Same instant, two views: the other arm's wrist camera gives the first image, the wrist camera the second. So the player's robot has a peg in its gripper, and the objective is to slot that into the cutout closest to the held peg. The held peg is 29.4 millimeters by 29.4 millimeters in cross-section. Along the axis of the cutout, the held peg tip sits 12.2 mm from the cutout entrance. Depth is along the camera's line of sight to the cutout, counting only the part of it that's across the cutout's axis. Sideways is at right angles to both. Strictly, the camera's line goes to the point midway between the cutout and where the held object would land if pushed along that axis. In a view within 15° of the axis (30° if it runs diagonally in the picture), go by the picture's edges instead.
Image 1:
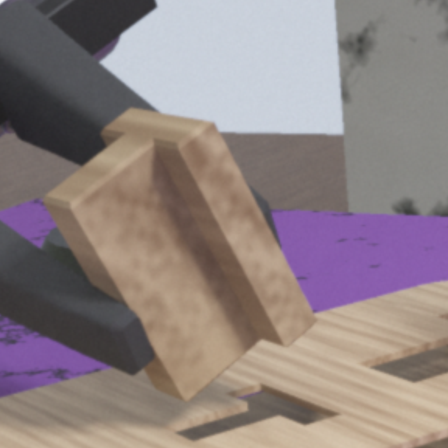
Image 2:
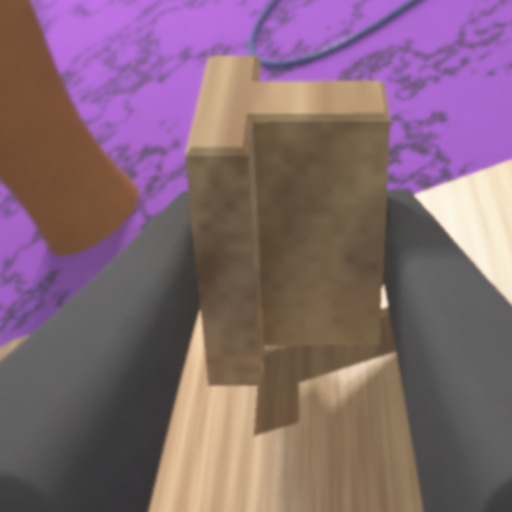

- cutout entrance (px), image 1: (240, 415)
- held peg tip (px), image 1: (225, 354)
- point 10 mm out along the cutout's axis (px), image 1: (235, 369)
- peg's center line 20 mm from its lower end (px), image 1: (181, 275)
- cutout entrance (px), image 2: (326, 349)
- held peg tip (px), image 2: (297, 324)
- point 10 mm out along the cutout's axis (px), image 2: (304, 315)
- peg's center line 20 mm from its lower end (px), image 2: (295, 239)
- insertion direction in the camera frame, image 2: [0.42, 0.78, 0.46]
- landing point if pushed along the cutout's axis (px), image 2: (324, 366)
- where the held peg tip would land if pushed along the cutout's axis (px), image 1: (231, 411)
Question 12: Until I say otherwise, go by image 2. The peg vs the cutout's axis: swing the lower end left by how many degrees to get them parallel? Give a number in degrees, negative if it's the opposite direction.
-23
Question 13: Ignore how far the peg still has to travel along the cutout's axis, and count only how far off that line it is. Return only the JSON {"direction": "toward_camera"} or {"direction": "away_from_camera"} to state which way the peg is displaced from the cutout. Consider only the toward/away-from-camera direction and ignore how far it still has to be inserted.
{"direction": "toward_camera"}
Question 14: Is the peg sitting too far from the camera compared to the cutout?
No
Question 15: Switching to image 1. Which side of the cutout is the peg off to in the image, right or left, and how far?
Left, 2 mm
